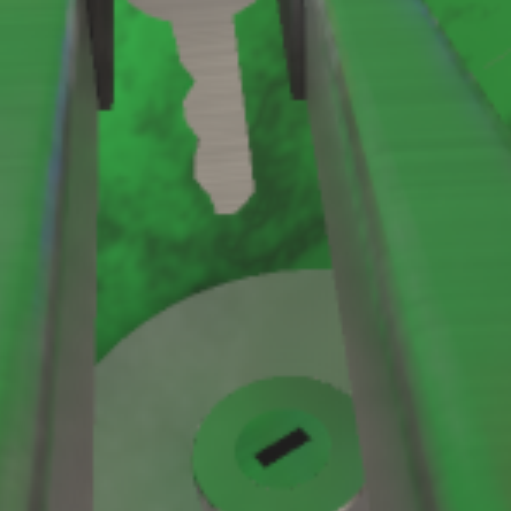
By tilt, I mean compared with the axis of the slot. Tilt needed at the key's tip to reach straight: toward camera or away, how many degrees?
Away, 3.9°
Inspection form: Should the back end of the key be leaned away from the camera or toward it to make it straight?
The back end should be leaned 3.9° toward the camera.
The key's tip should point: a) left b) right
b
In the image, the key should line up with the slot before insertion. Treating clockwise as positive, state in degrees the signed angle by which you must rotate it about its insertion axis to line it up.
-28.8°
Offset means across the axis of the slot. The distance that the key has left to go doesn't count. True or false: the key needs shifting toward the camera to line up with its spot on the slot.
True
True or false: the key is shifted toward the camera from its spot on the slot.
False
